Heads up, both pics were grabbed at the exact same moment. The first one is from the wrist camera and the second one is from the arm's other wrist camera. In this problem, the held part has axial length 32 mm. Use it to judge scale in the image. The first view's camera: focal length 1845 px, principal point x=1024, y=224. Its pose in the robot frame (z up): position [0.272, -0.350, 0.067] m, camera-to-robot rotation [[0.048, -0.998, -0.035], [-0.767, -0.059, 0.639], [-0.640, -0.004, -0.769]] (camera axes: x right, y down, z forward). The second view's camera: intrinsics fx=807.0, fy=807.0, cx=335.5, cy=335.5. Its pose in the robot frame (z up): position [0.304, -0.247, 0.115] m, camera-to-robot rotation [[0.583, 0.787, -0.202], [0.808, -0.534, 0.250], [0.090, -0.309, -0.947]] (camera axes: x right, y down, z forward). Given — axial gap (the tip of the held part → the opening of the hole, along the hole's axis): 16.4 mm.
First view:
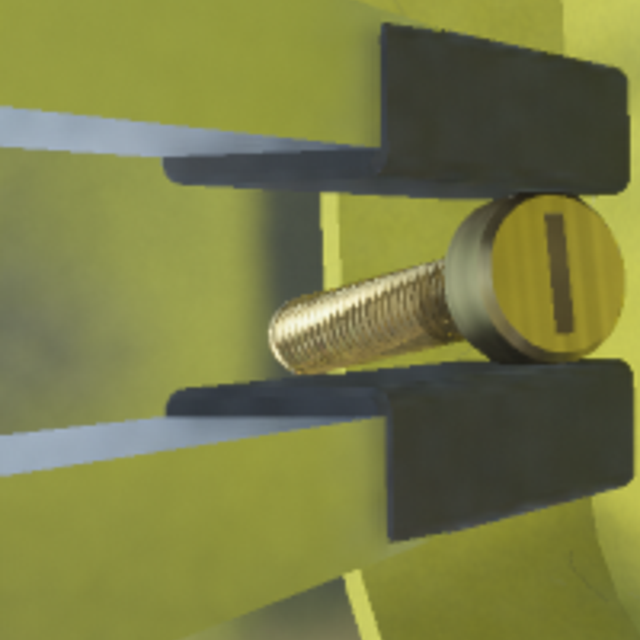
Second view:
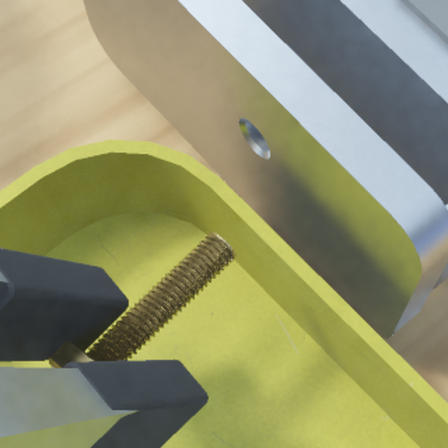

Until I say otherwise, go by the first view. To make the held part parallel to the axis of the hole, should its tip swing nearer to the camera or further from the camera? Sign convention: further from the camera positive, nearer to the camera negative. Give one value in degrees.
-1
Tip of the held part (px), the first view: x=304, y=336
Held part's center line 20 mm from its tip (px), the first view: x=454, y=299
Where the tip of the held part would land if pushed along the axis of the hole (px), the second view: x=299, y=186
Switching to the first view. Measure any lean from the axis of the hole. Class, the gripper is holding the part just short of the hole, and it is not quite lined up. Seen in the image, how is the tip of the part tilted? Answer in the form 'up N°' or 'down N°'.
down 6°
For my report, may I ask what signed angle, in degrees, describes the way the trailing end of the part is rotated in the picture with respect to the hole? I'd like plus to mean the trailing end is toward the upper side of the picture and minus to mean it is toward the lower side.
+6°
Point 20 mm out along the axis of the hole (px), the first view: x=326, y=490
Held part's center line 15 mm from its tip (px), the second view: x=156, y=309
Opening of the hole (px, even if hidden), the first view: x=195, y=483
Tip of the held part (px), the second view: x=223, y=245
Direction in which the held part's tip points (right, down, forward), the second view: [0.66, -0.70, 0.29]
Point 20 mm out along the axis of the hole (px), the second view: x=160, y=207
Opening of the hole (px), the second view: x=254, y=138
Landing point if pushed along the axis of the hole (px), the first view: x=199, y=341
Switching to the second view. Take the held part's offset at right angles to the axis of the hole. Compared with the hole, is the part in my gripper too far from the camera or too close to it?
It's too close to the camera.
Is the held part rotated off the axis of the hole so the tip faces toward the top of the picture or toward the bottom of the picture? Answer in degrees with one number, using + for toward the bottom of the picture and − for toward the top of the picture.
-5
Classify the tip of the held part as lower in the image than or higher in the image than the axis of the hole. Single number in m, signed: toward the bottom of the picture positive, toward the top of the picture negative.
0.011
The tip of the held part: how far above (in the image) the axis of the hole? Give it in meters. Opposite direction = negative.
-0.011
